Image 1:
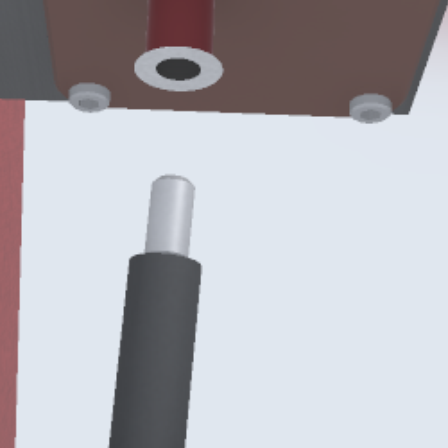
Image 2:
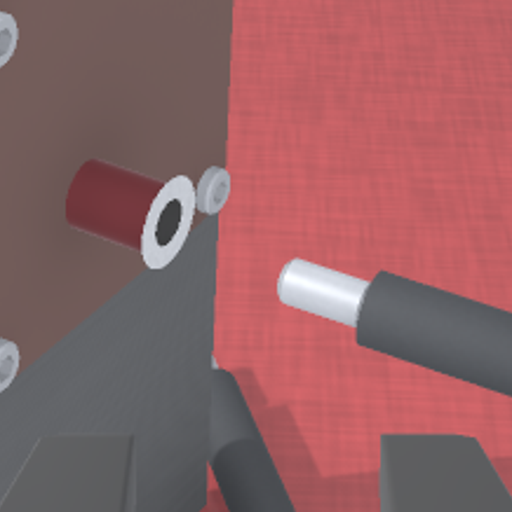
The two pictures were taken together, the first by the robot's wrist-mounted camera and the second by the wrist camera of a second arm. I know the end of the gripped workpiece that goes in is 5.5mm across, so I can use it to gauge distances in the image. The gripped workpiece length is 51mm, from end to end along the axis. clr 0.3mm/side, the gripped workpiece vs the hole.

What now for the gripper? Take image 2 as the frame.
Tilt the gripped workpiece's back end 7° towards the camera, pivoting on its leading end. Shift the gripped workpiece 2 mm up in the image and 2 mm away from the camera. Then guide it straight in.
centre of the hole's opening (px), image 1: (178, 69)
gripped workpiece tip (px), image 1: (173, 179)
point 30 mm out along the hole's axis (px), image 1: (169, 279)
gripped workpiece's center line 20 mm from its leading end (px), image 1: (158, 334)
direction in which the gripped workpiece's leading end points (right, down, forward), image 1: [0.10, -0.95, 0.30]
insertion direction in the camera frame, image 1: [0.05, -0.91, 0.40]
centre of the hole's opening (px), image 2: (168, 222)
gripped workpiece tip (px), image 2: (283, 278)
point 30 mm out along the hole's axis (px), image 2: (389, 300)
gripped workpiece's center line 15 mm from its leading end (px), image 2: (403, 318)
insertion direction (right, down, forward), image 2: [-0.86, -0.27, 0.43]
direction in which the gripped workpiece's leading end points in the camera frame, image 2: [-0.91, -0.27, 0.32]
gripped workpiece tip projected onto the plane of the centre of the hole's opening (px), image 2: (155, 232)
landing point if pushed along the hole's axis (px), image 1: (179, 58)
